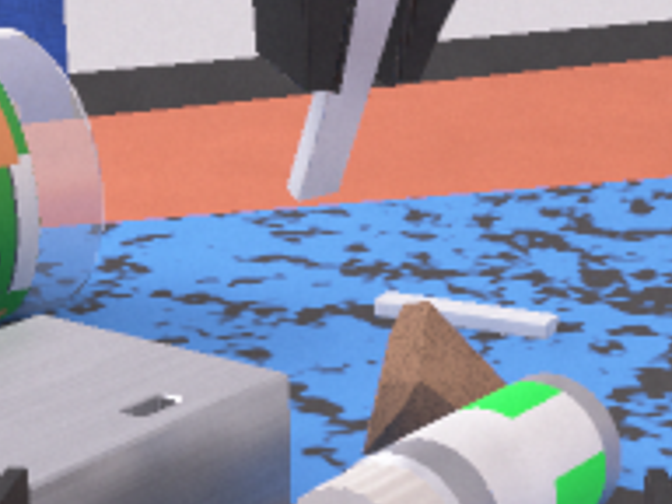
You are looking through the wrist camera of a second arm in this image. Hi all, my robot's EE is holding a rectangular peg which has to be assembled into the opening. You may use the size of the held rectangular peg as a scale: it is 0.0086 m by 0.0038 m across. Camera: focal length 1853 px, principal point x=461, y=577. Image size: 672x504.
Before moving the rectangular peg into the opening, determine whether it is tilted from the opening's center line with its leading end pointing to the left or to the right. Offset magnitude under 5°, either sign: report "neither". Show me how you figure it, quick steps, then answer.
Leading end at x=312, y=189
30 mm back along its center line: x=355, y=46
If it were straight, that would be at x=311, y=7
The difference has a component of 39.7 px to the right
At about 6.2 px/mm, that's 39.7 / 6.2 = 6.4 mm
Its top leans asin(6.4 / 30) = 12° that way, so its leading end points to the left
Final answer: left

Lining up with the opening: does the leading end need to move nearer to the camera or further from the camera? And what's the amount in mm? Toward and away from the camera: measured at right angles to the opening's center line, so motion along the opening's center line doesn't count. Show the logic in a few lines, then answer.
Leading end at x=312, y=189, opening at x=151, y=405
Gap along the axis ≈ 26.6 mm
Pushed straight in, it lands at x=314, y=339
Its miss has a component of 63.7 px further from the camera
Scale that way ≈ 1.94 px/mm
Offset = 63.7 / 1.94 = 32.8 mm
Final answer: 32.8 mm nearer

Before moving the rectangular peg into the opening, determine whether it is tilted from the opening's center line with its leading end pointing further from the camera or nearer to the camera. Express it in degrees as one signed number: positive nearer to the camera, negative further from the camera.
-27
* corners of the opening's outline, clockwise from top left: x=118, y=410, x=159, y=393, x=183, y=399, x=142, y=417
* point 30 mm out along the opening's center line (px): x=142, y=219
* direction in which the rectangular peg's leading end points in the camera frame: [-0.29, 0.60, 0.75]
